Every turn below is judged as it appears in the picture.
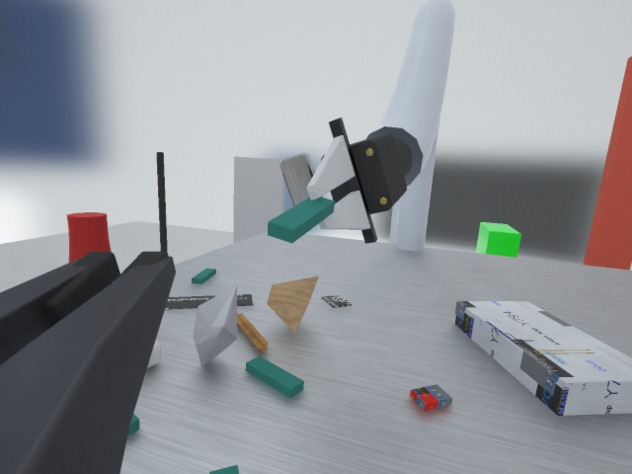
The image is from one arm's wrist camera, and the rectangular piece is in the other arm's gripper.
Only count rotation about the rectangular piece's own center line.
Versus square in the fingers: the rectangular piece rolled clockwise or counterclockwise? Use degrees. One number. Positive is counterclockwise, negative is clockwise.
-27
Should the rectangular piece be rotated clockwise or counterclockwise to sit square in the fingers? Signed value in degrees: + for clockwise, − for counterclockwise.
-27
